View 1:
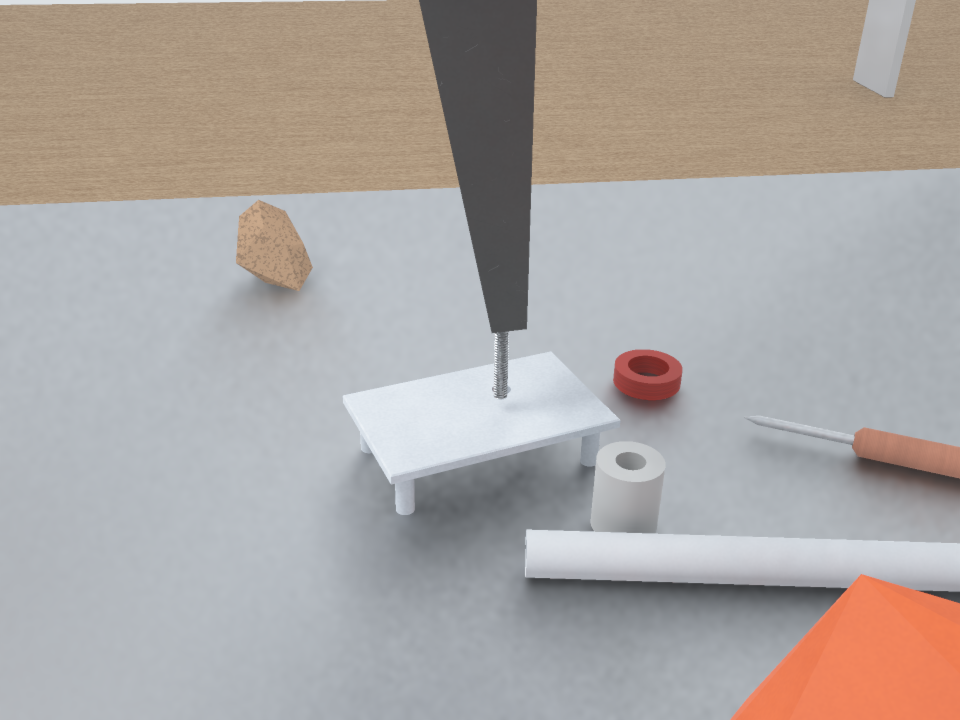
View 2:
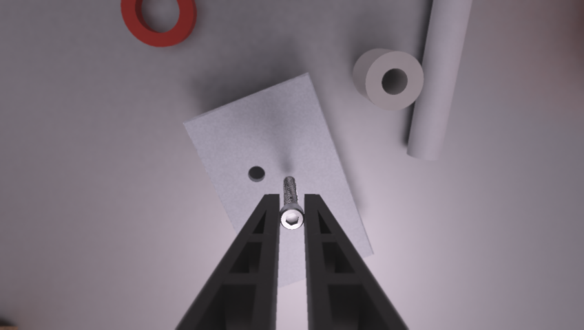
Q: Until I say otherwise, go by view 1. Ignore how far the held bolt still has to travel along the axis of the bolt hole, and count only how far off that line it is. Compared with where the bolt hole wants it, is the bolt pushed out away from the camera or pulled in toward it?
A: Pulled in
